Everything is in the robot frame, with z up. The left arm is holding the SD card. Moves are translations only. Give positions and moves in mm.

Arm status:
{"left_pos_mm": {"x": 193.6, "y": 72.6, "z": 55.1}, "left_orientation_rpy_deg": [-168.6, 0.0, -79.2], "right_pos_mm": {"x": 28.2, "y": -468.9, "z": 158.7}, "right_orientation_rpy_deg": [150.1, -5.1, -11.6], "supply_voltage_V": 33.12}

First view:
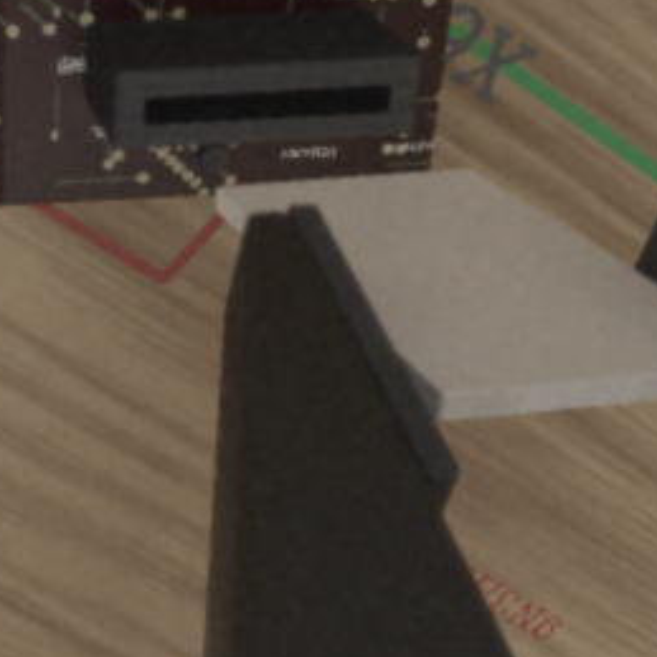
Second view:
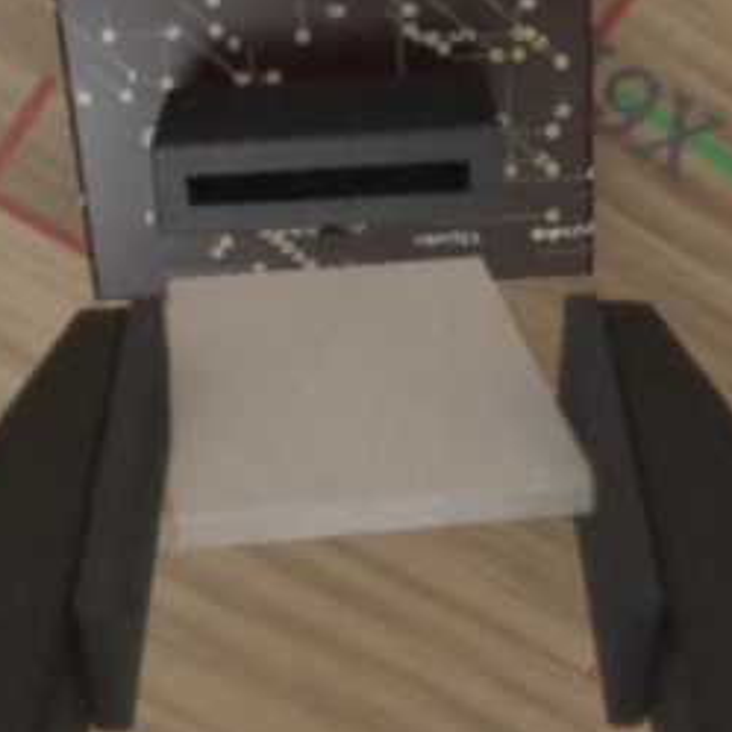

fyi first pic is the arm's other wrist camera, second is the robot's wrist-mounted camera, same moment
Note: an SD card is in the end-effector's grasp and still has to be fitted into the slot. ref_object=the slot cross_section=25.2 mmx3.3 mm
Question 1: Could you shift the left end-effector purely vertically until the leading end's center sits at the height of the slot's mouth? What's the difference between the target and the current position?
{"x": 0.0, "y": 0.0, "z": -17.9}

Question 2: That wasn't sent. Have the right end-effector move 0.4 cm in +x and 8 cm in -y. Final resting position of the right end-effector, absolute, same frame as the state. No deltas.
{"x": 32.2, "y": -548.9, "z": 158.7}
